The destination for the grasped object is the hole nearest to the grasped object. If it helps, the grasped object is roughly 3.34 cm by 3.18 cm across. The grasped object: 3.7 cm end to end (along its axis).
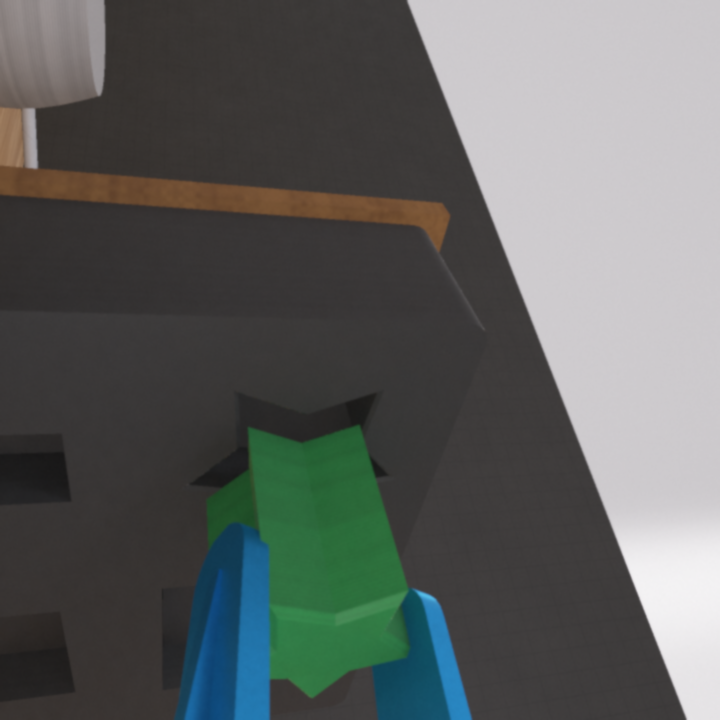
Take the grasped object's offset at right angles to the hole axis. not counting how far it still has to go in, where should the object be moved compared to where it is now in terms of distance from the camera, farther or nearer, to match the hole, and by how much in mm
nearer, 1.1 mm
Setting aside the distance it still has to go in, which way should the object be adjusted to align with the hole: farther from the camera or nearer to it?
Nearer
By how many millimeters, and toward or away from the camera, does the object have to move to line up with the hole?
1.1 mm toward the camera.
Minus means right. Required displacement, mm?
-1.1 mm
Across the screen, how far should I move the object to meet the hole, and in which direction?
1.1 mm to the right
